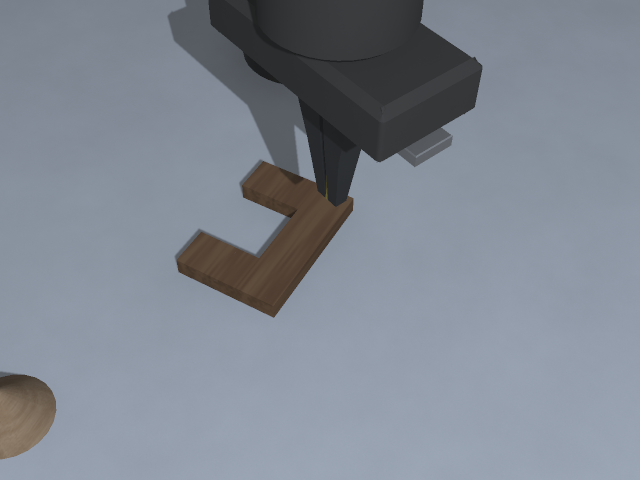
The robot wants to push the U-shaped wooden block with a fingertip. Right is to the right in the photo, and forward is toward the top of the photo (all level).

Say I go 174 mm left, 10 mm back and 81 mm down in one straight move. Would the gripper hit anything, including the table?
No
